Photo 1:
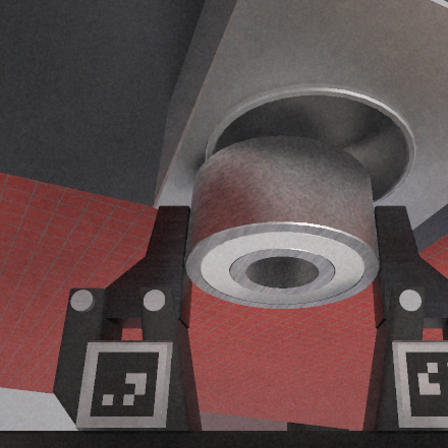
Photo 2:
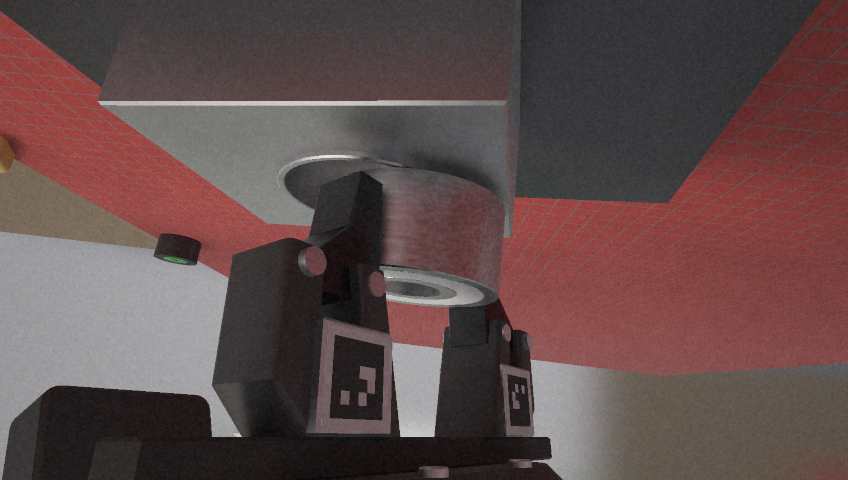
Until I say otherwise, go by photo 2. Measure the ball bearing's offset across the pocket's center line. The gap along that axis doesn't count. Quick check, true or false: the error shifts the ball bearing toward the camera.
True
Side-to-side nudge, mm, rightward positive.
-12 mm
